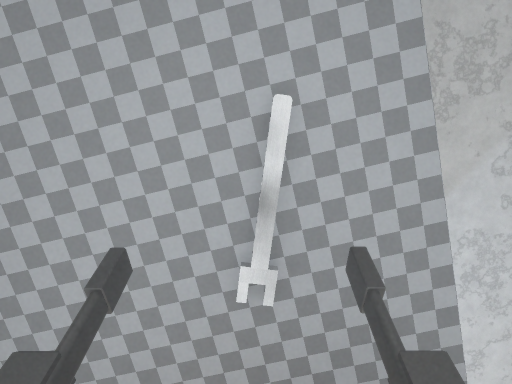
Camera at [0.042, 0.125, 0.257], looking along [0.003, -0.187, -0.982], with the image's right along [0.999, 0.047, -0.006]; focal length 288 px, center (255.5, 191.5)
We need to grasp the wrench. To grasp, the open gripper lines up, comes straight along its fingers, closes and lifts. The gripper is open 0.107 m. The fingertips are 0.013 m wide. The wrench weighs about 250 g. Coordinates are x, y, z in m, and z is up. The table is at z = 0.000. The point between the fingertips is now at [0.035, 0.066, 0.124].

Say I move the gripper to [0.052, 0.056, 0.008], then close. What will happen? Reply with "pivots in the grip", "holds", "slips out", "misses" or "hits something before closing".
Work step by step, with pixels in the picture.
Open fingertips: [206, 216] and [325, 215]
Their height above the table: 0.008 m
Way in: clear.
The fingers overlap it by 0.003 m from their tips.
Width at the pads: 0.016 m
Once gripped, the pads press on it about 15° from head-on.
Weight: about 250 g
Center of mass: [266, 215]
The pads can hold that.
Answer: holds

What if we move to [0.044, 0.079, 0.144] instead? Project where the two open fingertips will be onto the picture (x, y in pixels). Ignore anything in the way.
[129, 250] and [386, 249]

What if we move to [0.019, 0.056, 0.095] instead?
[124, 254] and [303, 253]

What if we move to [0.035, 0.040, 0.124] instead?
[131, 306] and [341, 306]

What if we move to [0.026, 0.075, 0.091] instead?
[138, 221] and [317, 220]

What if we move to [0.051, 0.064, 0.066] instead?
[188, 228] and [343, 227]

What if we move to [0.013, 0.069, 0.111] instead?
[99, 241] and [299, 240]

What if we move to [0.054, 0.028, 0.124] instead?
[167, 329] and [375, 328]

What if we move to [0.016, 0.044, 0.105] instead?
[111, 280] and [298, 279]
